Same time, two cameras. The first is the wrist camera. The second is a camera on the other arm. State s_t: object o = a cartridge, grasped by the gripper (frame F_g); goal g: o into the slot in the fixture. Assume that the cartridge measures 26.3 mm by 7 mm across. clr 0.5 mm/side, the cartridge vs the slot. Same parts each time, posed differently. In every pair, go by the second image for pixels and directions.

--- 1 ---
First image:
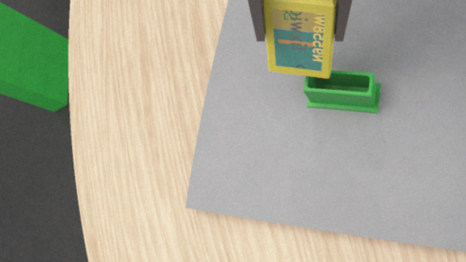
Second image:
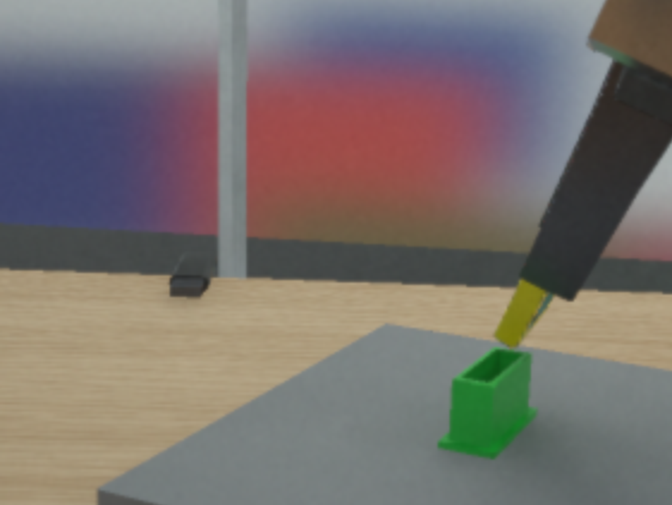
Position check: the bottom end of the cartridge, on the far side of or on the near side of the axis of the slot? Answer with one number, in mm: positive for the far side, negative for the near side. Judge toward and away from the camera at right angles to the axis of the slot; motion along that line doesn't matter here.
14.7
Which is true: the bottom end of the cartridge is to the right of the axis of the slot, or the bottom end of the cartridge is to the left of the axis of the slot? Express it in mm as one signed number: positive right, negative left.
6.0
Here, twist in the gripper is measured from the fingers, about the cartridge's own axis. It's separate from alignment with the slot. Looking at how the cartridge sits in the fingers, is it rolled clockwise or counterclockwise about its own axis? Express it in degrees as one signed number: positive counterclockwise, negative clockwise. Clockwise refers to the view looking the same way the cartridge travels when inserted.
-10.5
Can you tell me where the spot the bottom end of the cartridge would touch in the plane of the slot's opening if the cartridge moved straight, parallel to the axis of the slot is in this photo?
(517, 349)
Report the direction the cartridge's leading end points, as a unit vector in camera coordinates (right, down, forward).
[-0.36, 0.78, 0.51]

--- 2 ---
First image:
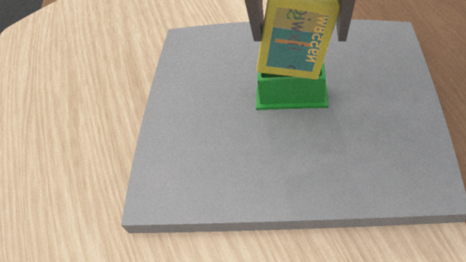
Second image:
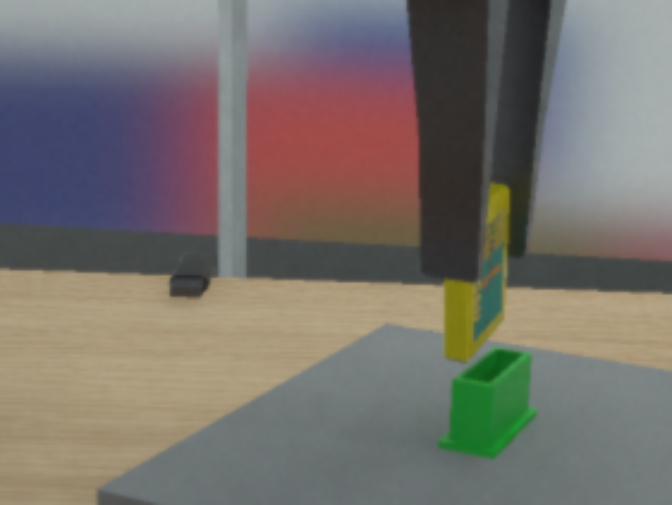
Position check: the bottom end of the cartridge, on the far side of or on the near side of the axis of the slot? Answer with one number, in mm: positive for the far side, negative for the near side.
3.8
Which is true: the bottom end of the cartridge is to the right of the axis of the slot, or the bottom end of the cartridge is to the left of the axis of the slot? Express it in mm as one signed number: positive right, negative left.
-5.2
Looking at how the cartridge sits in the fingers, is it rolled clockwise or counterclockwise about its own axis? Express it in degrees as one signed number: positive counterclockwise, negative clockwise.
1.2
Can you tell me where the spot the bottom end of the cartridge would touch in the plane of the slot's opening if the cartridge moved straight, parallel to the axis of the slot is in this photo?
(473, 359)
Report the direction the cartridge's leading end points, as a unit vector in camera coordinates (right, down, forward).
[-0.01, 0.91, 0.42]

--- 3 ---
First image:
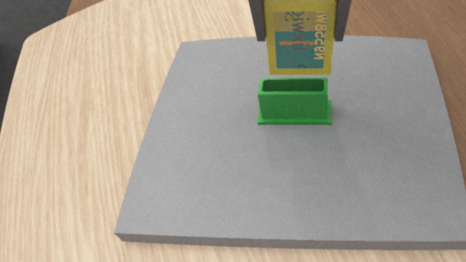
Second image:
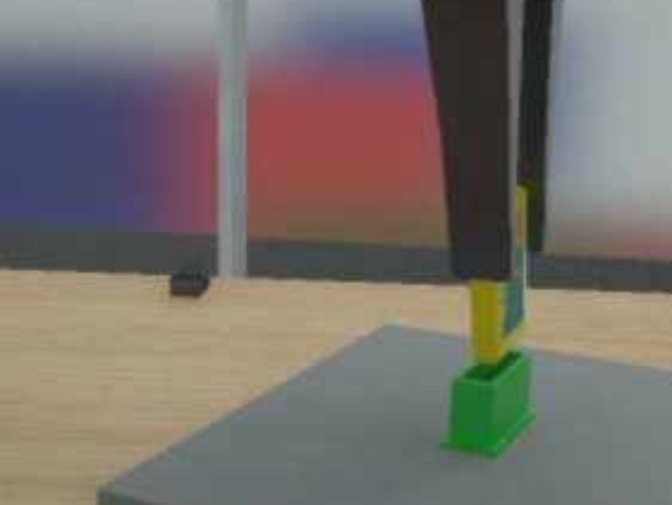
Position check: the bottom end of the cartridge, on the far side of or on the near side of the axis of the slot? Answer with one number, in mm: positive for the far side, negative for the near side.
-3.8
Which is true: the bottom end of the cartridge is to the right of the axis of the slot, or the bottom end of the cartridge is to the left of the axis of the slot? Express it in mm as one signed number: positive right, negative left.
1.4
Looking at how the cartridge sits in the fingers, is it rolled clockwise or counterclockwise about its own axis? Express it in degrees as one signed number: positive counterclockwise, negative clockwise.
0.0
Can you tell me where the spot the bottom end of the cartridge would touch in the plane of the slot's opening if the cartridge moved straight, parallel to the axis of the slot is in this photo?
(498, 370)
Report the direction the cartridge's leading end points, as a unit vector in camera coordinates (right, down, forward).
[0.03, 0.97, 0.26]
